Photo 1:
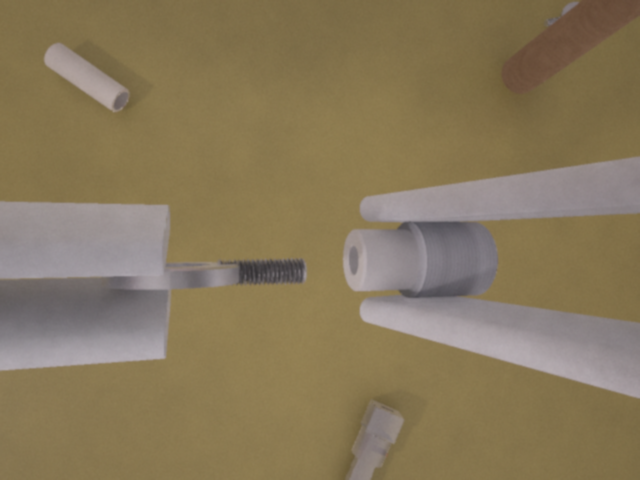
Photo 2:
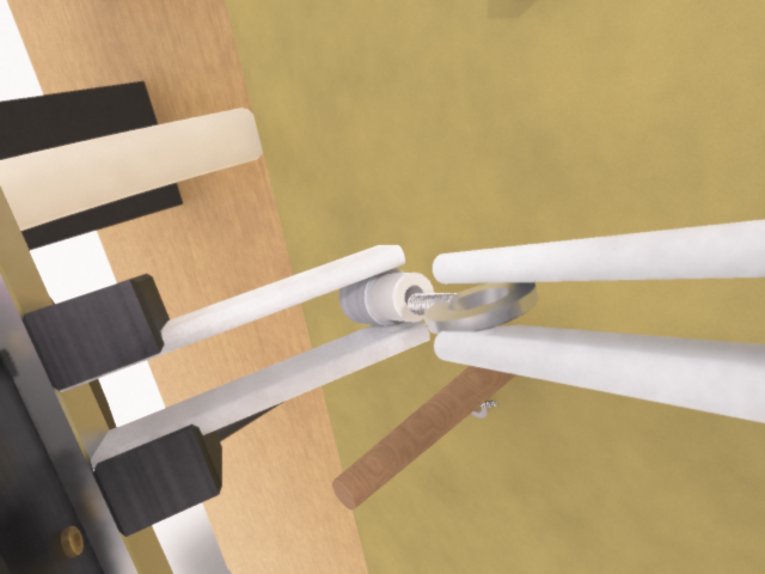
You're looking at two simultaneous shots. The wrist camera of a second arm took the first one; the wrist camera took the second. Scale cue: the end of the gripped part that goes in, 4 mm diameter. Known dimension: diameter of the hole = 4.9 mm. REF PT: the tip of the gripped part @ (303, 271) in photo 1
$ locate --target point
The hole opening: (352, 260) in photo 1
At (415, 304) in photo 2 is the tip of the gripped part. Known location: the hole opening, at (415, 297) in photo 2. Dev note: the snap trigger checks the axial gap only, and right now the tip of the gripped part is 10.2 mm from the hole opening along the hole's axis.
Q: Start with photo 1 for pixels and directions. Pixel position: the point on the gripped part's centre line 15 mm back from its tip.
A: (198, 273)
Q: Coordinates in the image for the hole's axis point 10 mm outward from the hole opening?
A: (294, 261)
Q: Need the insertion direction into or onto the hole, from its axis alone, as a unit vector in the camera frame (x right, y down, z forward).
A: [0.96, 0.00, 0.28]
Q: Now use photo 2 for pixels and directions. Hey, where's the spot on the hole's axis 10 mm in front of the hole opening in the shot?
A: (443, 297)
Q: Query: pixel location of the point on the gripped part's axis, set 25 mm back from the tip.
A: (511, 307)
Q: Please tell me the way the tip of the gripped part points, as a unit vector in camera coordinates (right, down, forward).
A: [-0.50, 0.01, 0.87]
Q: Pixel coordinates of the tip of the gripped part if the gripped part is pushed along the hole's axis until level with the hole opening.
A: (388, 303)
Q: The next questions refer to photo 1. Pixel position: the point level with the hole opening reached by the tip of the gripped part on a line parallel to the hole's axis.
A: (367, 269)
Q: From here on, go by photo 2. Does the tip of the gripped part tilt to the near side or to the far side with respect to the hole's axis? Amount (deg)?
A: 0°
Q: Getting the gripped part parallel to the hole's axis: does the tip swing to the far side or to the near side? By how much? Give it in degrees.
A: 0°
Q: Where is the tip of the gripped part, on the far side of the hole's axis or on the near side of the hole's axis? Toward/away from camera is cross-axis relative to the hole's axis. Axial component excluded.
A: near side
